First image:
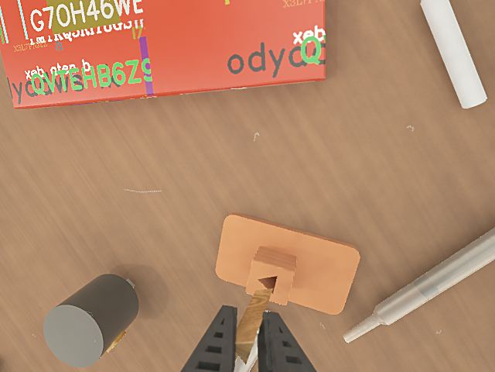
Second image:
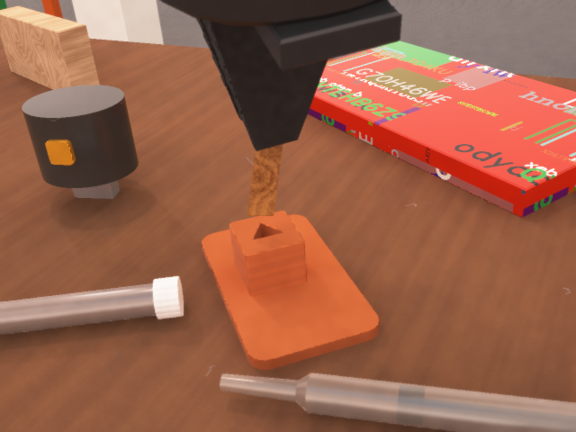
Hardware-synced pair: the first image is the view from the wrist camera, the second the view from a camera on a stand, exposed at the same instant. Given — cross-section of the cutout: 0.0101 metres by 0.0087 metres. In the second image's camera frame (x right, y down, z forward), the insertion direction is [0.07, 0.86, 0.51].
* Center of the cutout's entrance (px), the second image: [265, 231]
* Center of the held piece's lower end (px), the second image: [259, 213]
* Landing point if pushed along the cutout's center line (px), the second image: [261, 232]
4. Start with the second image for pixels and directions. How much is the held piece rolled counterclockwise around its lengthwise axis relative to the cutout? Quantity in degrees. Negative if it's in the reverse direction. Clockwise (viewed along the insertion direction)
-5
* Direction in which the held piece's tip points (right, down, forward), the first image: [0.22, -0.02, 0.98]
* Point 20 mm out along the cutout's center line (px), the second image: [259, 174]
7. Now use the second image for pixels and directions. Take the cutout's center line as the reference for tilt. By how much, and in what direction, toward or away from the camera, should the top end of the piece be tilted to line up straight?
4° toward the camera
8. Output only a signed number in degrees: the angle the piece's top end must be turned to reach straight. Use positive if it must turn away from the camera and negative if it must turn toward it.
-4
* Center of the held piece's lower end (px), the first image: [265, 294]
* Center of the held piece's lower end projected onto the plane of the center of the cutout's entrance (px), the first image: [268, 285]
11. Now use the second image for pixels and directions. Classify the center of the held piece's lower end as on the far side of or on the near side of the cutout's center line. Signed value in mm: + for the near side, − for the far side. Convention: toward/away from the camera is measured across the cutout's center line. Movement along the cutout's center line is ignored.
+0.1
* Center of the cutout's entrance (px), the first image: [269, 283]
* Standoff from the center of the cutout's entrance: 6.9 mm
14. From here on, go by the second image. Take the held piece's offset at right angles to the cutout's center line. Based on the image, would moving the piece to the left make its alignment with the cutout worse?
Yes
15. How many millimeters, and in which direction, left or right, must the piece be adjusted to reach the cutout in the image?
1.5 mm, right
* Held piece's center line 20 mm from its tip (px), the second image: [266, 152]
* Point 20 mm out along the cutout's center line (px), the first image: [260, 309]
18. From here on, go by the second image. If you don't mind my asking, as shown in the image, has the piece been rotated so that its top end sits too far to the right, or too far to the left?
Its top end sits 12° too far to the right.
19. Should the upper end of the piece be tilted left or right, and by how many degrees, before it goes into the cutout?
Left, 12 degrees
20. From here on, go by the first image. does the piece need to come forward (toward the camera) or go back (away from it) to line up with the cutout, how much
forward, 1.5 mm
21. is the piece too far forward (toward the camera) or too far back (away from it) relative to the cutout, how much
too far back, 1.5 mm
